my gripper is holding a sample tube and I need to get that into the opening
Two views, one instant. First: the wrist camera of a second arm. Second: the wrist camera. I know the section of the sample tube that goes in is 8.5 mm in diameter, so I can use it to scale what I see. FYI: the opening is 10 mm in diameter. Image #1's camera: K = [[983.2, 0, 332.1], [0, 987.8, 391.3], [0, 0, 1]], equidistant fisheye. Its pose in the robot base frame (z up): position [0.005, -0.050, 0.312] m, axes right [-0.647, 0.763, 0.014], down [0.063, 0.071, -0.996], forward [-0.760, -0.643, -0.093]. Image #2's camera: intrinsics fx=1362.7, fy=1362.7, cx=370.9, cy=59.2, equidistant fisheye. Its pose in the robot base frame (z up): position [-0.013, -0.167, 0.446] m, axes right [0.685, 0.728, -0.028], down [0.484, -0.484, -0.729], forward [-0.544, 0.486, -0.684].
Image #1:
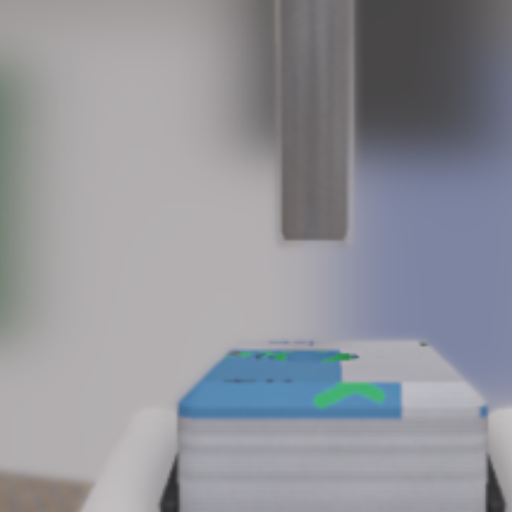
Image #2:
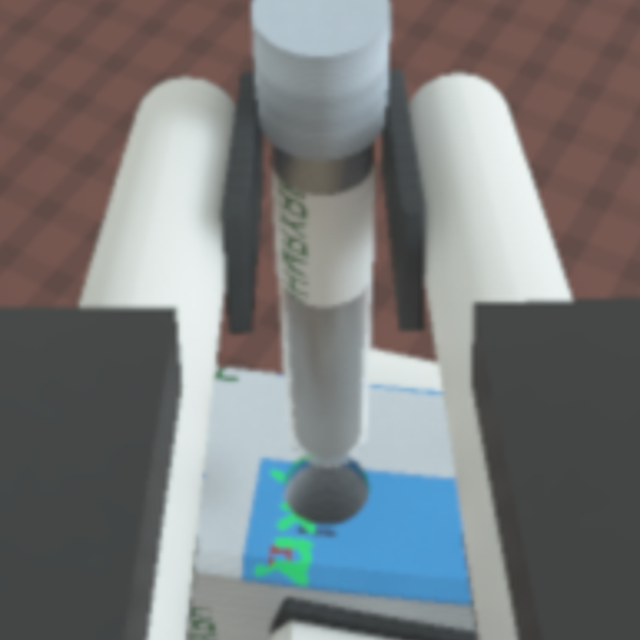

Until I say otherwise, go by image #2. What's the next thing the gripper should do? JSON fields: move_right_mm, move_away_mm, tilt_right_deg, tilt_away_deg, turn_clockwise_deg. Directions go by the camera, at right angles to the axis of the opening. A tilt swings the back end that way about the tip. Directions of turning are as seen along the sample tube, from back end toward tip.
{"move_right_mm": -0.3, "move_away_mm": -0.1, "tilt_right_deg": 0, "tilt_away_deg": 0, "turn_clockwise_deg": 0}
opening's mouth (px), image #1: [313, 356]
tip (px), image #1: [314, 247]
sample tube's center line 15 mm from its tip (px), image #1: [314, 109]
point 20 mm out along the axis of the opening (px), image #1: [313, 172]
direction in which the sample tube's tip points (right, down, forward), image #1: [0.00, 0.99, 0.14]
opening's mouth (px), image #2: [326, 487]
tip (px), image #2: [327, 436]
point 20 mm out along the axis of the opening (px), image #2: [324, 398]
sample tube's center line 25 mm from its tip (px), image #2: [325, 304]
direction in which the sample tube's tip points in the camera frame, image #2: [-0.02, 0.72, 0.70]
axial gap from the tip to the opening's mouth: 11.9 mm
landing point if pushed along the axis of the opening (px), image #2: [328, 486]
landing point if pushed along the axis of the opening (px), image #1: [314, 357]
